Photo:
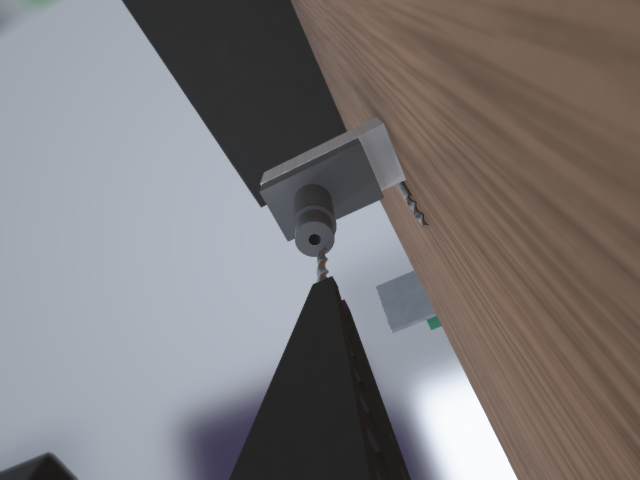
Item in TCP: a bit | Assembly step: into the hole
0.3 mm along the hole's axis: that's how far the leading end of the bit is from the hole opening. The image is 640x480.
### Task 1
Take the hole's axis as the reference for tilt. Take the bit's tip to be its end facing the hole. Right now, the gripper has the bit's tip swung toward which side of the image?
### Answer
Right

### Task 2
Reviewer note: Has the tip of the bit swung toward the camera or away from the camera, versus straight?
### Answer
The tip has swung 5° away from the camera.

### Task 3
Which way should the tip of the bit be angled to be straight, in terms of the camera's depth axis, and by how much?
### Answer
Toward the camera, 5°

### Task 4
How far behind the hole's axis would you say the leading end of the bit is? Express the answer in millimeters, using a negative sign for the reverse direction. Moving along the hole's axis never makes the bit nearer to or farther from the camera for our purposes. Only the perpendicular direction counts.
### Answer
6.3

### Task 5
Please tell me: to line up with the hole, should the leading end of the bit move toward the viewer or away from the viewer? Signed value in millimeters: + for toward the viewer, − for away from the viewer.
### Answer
6.3

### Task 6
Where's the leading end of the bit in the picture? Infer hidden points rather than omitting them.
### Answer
(322, 251)

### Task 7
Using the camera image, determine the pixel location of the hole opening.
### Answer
(314, 239)

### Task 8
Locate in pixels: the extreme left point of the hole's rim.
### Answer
(308, 240)

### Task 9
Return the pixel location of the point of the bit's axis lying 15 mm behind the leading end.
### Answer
(322, 264)

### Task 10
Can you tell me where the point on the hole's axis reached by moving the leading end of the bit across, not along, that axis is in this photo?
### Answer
(314, 239)

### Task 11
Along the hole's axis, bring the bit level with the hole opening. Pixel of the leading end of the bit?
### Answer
(322, 251)
